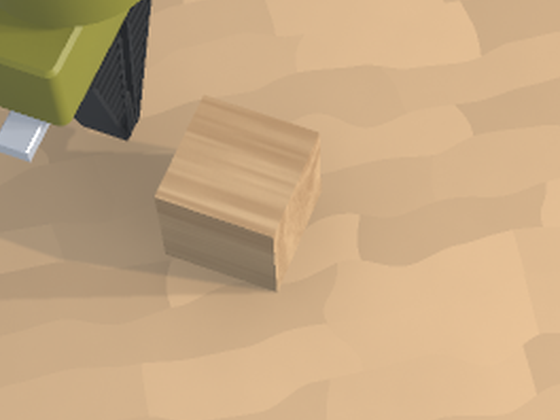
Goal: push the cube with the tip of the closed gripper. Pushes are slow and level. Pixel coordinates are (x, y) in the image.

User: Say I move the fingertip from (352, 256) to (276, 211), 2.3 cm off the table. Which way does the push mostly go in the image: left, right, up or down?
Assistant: left

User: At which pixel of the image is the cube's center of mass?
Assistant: (240, 194)

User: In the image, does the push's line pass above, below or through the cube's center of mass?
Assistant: Through it

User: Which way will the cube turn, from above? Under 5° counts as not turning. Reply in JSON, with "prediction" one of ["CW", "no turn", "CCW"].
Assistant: {"prediction": "no turn"}
